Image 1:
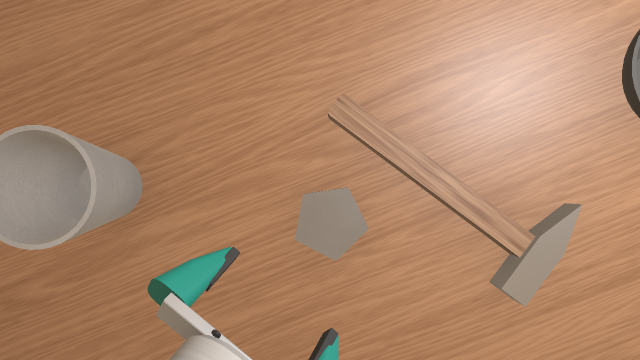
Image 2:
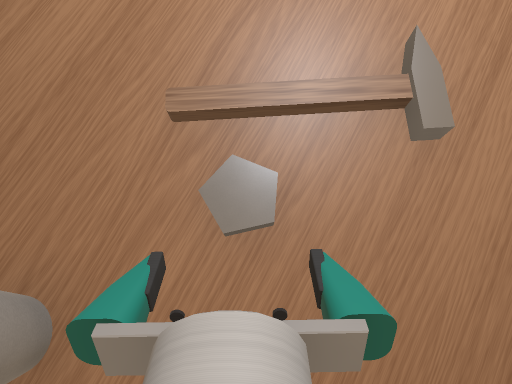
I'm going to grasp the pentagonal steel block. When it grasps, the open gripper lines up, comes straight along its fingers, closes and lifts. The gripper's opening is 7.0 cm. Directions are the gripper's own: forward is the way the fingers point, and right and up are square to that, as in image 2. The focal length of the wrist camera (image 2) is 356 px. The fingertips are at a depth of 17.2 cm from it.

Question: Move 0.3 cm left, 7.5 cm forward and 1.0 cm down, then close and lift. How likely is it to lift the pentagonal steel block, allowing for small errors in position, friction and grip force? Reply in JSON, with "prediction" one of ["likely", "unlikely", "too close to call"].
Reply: {"prediction": "too close to call"}

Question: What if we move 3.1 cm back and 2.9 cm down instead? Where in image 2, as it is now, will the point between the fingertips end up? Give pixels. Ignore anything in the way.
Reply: [237, 354]

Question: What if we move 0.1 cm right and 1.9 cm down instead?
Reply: [240, 288]

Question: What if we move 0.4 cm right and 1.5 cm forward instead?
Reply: [245, 240]

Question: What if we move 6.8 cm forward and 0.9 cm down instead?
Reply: [241, 202]

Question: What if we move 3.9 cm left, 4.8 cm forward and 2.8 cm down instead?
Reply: [180, 243]

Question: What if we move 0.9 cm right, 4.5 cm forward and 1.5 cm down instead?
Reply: [255, 230]

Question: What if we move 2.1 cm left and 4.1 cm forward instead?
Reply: [203, 213]

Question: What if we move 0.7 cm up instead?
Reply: [236, 248]
